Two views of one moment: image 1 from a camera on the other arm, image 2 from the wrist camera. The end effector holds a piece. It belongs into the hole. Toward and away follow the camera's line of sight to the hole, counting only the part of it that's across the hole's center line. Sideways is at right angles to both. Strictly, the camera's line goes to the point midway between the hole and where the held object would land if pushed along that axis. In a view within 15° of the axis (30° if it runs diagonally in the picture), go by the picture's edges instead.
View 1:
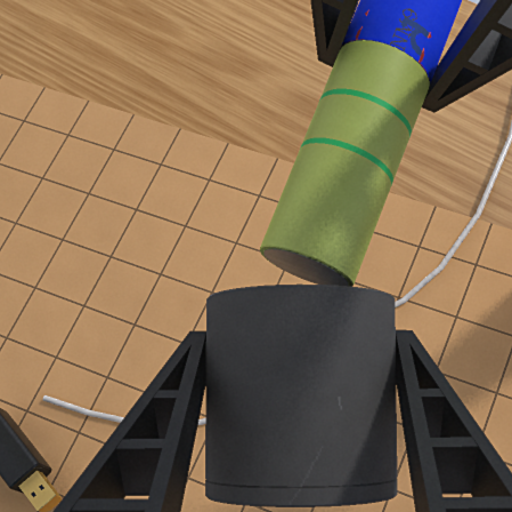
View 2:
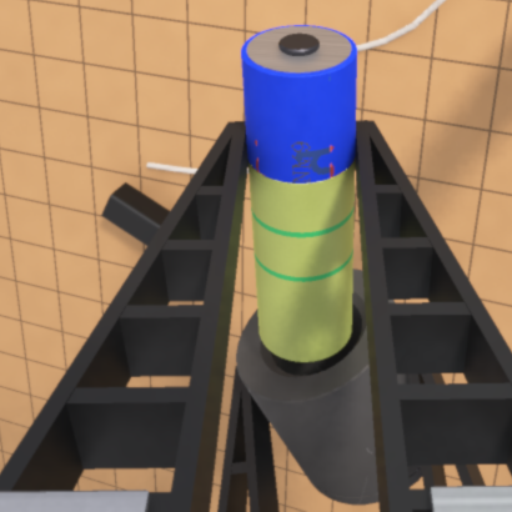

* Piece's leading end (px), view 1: [305, 269]
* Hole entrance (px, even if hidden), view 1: [301, 299]
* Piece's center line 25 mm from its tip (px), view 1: [347, 163]
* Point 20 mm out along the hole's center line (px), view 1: [300, 207]
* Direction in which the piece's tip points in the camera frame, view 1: [-0.35, 0.92, -0.14]
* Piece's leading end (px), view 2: [305, 327]
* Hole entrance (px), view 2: [313, 329]
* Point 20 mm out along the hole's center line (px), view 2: [279, 270]
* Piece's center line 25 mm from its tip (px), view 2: [303, 242]
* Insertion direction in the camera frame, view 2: [0.37, 0.77, 0.52]
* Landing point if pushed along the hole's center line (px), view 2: [314, 343]
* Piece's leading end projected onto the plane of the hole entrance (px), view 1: [305, 296]
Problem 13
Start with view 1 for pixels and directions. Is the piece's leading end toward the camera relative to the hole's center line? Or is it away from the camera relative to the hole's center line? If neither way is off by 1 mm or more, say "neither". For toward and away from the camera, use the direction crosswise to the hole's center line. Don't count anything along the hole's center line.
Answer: Toward
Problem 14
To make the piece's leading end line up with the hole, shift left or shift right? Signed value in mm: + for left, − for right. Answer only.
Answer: 1.0
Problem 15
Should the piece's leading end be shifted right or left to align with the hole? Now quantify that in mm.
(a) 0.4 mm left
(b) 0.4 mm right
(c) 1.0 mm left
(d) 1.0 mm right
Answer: c
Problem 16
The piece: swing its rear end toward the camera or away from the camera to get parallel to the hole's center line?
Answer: Toward
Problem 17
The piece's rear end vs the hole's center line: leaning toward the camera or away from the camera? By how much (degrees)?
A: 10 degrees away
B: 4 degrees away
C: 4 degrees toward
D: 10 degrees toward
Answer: B
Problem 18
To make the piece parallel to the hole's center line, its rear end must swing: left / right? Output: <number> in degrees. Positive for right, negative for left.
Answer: -21
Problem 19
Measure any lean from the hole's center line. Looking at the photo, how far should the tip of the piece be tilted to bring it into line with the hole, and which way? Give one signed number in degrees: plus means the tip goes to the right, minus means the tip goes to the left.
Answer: 21°
